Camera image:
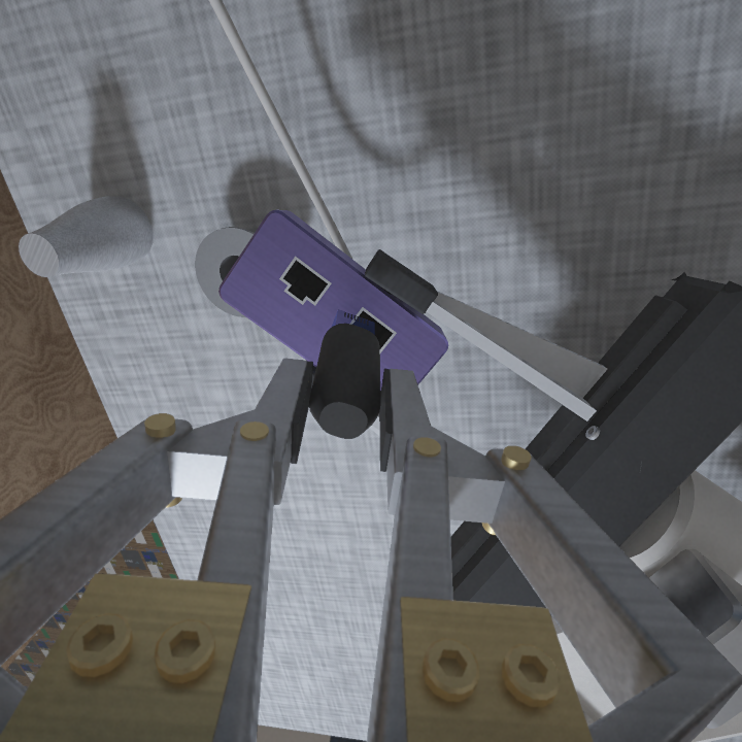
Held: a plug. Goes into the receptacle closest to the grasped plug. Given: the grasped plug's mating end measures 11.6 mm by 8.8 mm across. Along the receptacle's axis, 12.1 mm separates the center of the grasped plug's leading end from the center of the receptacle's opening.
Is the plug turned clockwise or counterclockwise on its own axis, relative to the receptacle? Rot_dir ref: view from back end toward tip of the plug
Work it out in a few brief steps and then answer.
Across its tip, its midline runs from (334, 318) to (370, 331)
Matched to the receptacle, that would run from (336, 314) to (368, 335)
So it's rolled about 16° counterclockwise
Answer: counterclockwise
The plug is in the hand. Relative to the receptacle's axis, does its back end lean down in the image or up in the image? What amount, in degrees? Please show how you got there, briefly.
Tip at (352, 325)
30 mm back along its center line: (347, 374)
If it were straight, that would be at (345, 352)
The difference has a component of 22.9 px down in the image
At about 3.92 px/mm, that's 22.9 / 3.92 = 5.8 mm
Its back end leans asin(5.8 / 30) = 11° that way, so its tip points up in the image
Answer: 11° down
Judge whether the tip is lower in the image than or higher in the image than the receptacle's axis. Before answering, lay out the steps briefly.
Tip at (352, 325), receptacle at (371, 330)
Gap along the axis ≈ 12.1 mm
Pushed straight in, it lands at (354, 316)
Its miss has a component of 13.8 px up in the image
Scale that way ≈ 3.03 px/mm
Offset = 13.8 / 3.03 = 4.6 mm
Answer: higher
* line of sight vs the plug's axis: 24°
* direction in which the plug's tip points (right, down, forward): [0.01, -0.49, 0.87]
